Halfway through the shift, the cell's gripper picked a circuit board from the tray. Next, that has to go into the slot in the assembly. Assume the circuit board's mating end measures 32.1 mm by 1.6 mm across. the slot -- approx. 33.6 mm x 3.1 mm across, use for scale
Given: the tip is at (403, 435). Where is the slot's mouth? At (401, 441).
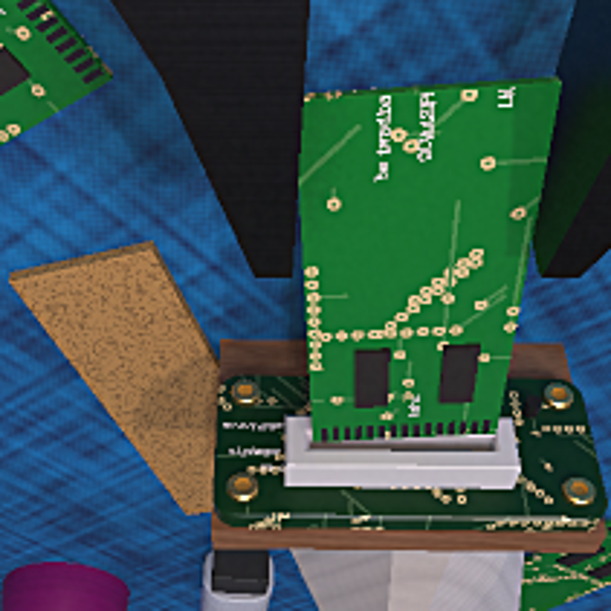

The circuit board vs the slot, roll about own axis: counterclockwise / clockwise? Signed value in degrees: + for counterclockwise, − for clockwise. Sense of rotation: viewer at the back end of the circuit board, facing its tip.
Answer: 0.8

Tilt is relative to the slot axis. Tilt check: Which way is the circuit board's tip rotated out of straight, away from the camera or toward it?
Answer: The tip is rotated 3.6° toward the camera.

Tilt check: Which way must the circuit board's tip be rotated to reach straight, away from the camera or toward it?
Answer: The tip must be rotated 3.6° away from the camera.

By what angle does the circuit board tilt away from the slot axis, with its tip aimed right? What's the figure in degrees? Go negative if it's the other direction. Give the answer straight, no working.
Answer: 5.6

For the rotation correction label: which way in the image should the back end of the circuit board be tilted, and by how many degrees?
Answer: Right, 5.6°

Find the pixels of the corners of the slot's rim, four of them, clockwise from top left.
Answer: (307, 432), (493, 435), (496, 449), (307, 447)

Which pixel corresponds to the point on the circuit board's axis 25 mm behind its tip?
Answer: (410, 334)

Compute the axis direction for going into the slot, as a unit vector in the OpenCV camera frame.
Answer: [0.00, 0.58, 0.81]

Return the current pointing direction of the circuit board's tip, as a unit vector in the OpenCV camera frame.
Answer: [0.08, 0.65, 0.76]

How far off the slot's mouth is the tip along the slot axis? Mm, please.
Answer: 2.9 mm

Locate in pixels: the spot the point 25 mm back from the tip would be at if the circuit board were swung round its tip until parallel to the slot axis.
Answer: (424, 344)

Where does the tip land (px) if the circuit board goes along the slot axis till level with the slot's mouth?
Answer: (401, 444)
